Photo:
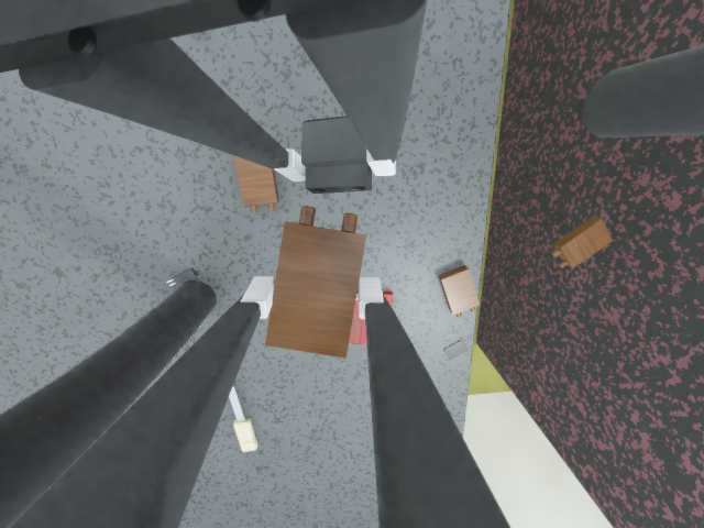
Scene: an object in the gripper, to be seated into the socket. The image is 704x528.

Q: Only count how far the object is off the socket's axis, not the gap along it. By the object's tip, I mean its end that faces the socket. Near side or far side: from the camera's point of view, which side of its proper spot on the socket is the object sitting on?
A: Near side
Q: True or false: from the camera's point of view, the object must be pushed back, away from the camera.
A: True
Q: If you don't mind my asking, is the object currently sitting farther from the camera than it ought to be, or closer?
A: closer
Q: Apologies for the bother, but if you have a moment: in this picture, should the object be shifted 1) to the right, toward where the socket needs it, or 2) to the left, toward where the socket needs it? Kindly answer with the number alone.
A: 1
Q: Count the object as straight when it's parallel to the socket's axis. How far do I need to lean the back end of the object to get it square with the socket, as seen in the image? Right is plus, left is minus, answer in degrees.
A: 9°
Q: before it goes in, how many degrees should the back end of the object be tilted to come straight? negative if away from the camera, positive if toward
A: +3°
